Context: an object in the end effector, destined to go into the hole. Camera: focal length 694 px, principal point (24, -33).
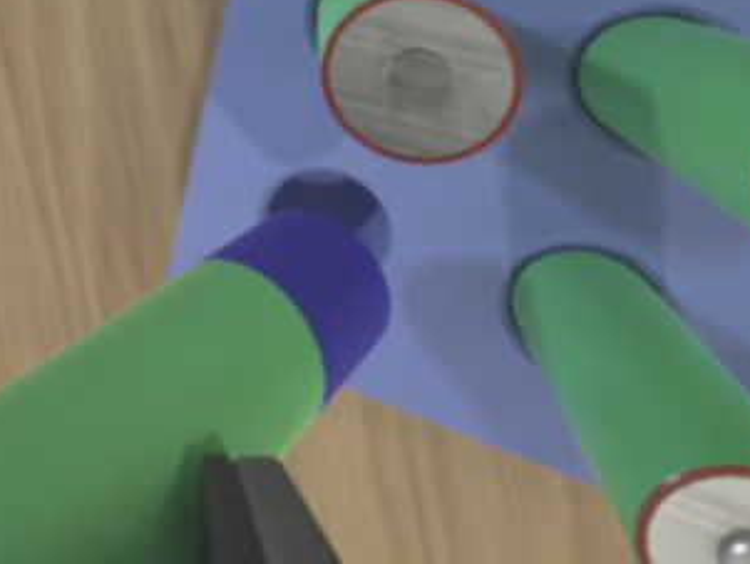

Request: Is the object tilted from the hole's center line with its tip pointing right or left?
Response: right
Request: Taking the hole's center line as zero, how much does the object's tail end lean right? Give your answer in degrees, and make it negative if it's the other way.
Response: -22
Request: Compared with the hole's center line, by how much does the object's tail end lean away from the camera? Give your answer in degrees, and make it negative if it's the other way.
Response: -2
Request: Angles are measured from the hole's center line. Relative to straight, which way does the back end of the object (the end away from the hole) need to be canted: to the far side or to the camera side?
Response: Far side
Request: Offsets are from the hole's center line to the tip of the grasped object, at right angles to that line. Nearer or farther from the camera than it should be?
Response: nearer
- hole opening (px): (326, 230)
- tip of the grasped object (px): (315, 280)
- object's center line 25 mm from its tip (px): (217, 365)
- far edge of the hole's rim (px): (328, 287)
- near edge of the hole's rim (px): (325, 172)
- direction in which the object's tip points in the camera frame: [0.71, -0.04, 0.71]
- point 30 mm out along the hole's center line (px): (331, 328)
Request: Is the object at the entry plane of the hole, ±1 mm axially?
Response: no
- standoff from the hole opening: 28.4 mm
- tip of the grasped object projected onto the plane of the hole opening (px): (315, 198)
